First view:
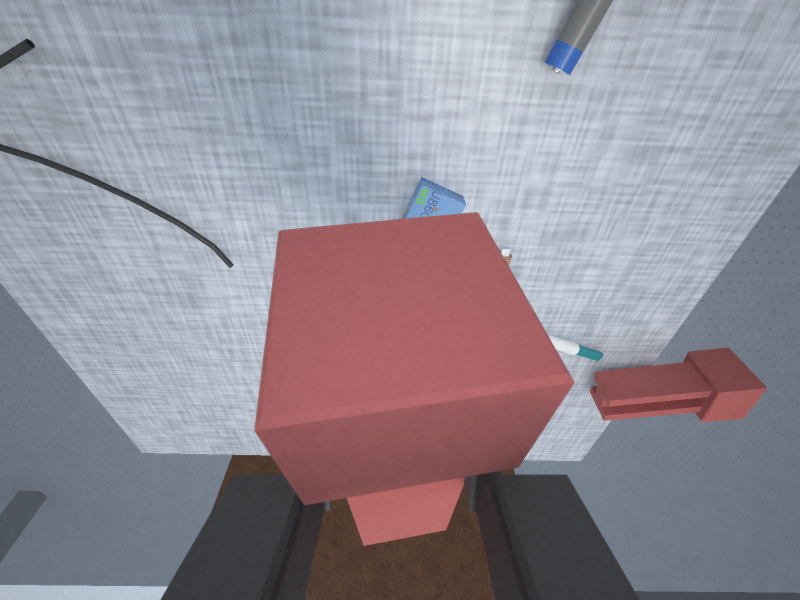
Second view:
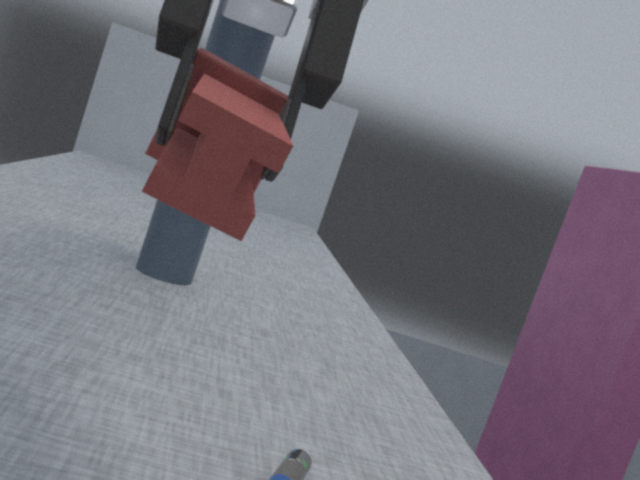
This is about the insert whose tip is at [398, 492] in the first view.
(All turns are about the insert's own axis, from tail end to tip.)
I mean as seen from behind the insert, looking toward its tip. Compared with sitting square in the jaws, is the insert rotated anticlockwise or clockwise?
anticlockwise

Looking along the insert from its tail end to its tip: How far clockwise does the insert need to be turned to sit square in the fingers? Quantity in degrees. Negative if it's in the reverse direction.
9.2

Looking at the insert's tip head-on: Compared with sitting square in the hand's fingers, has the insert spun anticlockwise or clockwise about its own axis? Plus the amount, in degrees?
9.2° clockwise
